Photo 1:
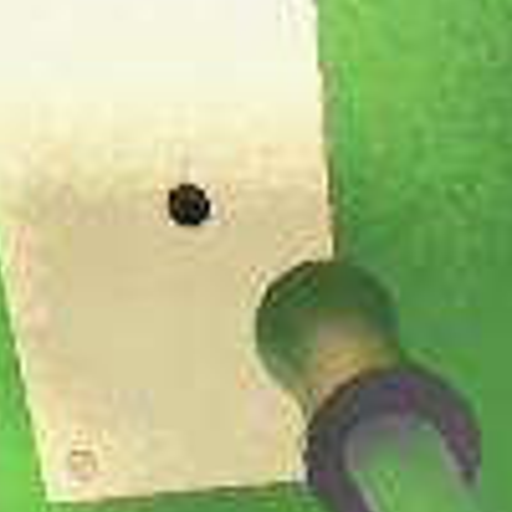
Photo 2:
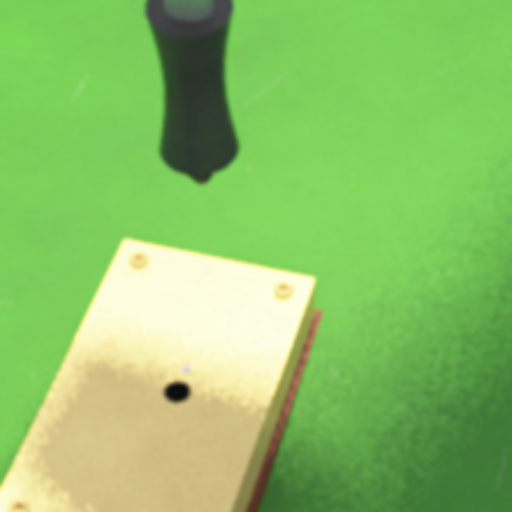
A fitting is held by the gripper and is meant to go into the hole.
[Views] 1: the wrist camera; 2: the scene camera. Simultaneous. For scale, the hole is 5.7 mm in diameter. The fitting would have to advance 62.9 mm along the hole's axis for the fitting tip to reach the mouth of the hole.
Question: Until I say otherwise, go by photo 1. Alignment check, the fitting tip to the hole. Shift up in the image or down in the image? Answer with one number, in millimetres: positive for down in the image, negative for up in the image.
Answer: 0.5
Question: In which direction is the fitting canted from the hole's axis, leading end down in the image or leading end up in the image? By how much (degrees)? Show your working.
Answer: Leading end at (313, 308)
30 mm back along its center line: (372, 415)
If it were straight, that would be at (360, 400)
The difference has a component of 15.8 px down in the image
At about 12.29 px/mm, that's 15.8 / 12.29 = 1.3 mm
Its rear end leans asin(1.3 / 30) = 2° that way, so its leading end points up in the image
=> 2 degrees up
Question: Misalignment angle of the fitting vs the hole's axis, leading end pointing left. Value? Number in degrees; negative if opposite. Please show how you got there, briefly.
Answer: Leading end at (313, 308)
30 mm back along its center line: (372, 415)
If it were straight, that would be at (360, 400)
The difference has a component of 11.0 px right
At about 12.53 px/mm, that's 11.0 / 12.53 = 0.9 mm
Its rear end leans asin(0.9 / 30) = 2° that way, so its leading end points left
=> 2
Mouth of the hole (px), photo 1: (188, 205)
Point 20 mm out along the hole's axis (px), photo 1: (195, 234)
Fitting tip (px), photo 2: (201, 179)
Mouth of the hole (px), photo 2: (177, 391)
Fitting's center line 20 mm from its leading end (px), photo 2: (195, 94)
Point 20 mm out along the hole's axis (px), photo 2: (169, 329)
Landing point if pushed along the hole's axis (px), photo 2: (221, 399)
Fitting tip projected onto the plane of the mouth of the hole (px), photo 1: (257, 198)
